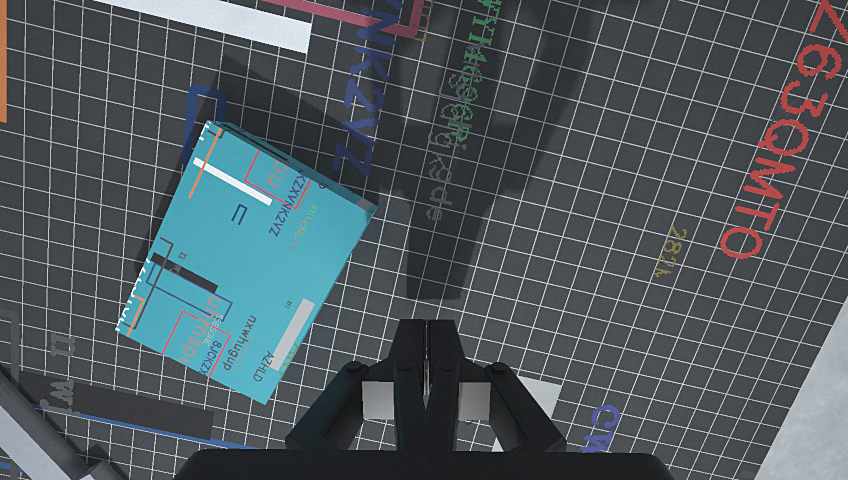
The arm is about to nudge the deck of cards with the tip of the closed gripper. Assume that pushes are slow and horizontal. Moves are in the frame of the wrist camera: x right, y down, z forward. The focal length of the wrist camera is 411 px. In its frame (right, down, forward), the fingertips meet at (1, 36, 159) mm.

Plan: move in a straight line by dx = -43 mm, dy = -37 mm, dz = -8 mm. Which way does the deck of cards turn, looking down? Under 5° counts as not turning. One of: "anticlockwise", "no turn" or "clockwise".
anticlockwise

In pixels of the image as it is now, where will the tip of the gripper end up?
(310, 237)

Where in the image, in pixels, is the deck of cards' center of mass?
(248, 267)

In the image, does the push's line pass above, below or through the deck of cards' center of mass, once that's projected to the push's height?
Above it

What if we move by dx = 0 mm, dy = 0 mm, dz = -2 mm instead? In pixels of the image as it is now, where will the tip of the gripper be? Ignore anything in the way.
(427, 334)
